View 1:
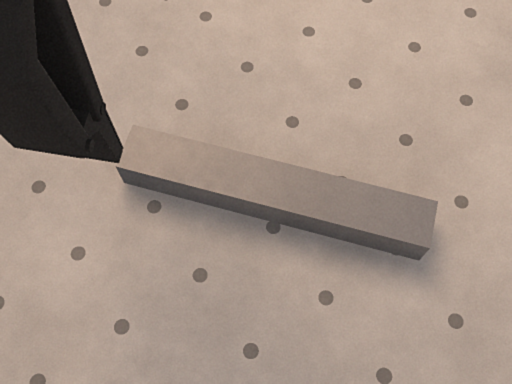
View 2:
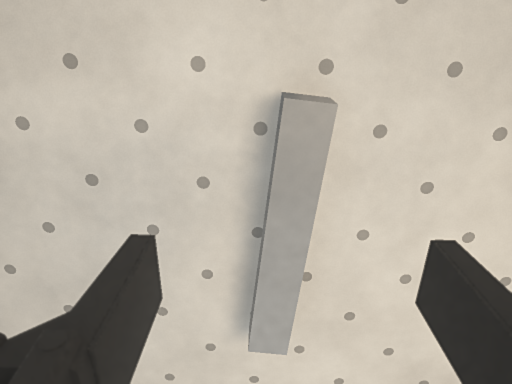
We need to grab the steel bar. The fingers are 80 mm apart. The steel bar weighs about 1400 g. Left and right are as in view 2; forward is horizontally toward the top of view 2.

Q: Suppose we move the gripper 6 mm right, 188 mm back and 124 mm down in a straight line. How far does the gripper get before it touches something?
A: All the way
